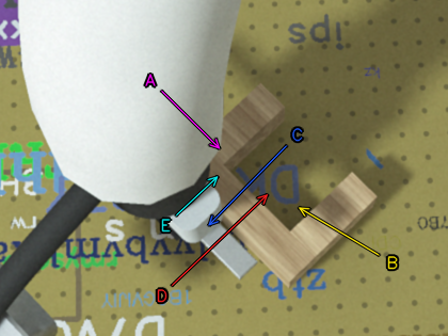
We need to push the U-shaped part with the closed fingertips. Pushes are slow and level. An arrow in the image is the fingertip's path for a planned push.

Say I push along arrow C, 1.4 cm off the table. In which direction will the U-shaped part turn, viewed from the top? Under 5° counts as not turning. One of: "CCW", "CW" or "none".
CCW
